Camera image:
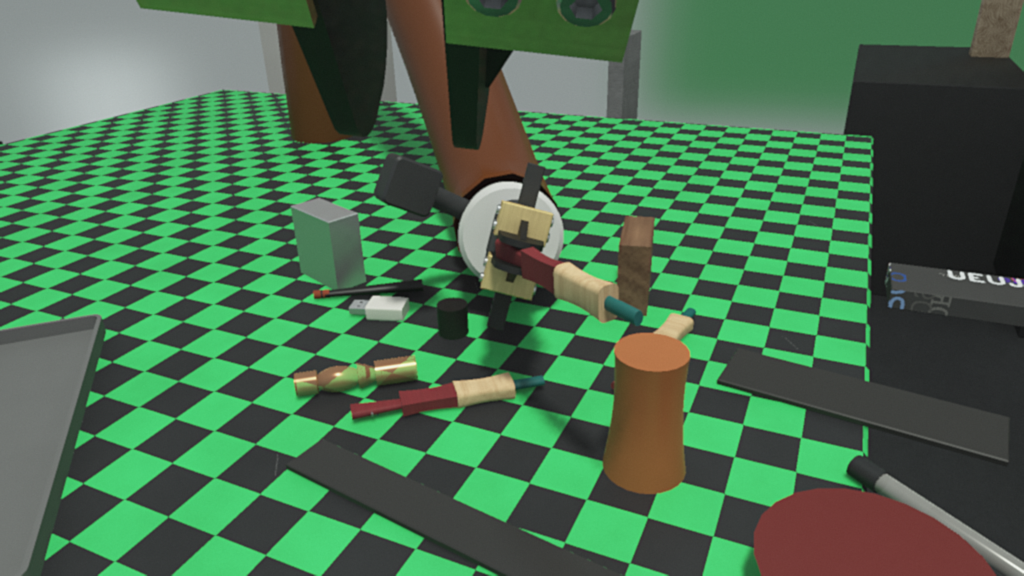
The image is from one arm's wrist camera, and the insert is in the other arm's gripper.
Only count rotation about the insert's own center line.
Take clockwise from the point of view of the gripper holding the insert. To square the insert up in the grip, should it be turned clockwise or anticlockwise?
Anticlockwise
